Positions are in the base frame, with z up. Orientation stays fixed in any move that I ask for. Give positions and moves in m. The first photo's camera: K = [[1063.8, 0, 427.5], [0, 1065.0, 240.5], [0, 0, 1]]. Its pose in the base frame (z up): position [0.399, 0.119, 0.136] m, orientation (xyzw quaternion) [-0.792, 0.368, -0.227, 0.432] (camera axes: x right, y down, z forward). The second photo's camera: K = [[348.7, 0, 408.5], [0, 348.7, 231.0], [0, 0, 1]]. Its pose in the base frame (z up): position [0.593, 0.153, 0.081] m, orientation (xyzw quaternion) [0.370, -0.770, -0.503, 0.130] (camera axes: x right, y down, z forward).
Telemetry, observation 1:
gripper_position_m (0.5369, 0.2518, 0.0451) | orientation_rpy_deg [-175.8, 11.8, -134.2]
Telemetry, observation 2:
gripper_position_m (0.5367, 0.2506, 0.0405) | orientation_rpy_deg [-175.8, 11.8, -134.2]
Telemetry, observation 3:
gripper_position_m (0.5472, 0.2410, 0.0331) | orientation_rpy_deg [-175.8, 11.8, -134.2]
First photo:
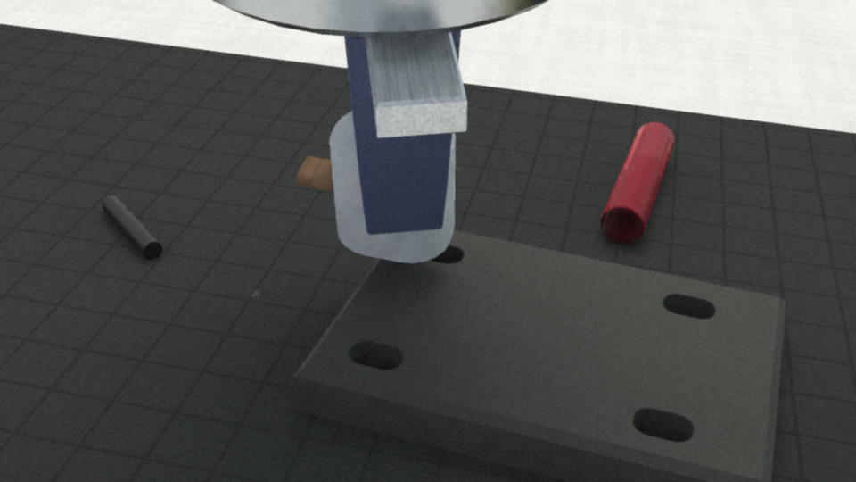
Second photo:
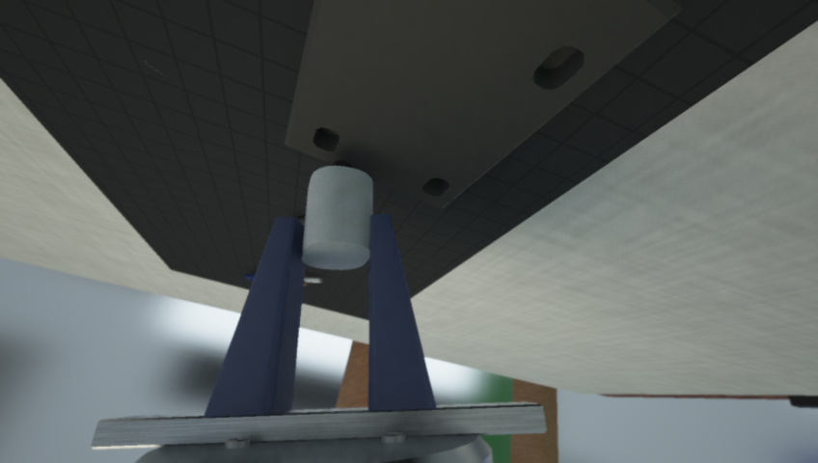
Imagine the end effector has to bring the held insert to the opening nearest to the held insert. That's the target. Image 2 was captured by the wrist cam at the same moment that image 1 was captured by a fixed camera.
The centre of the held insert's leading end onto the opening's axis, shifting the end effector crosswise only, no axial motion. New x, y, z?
(0.5570, 0.2366, 0.0331)
